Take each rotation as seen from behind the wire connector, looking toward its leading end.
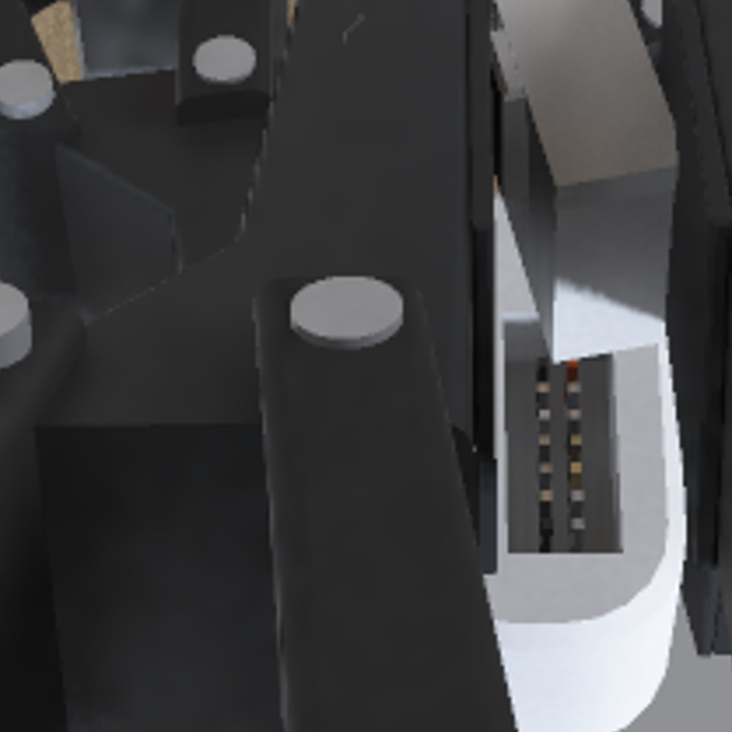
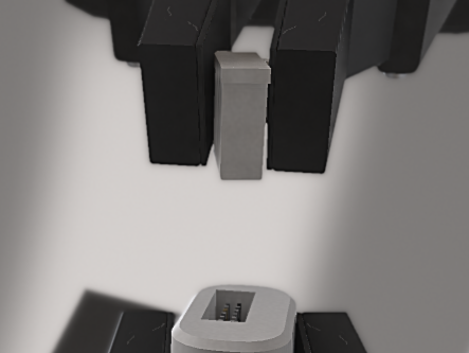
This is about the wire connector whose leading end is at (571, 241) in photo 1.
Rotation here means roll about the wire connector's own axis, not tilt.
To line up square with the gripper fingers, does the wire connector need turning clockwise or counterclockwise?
clockwise
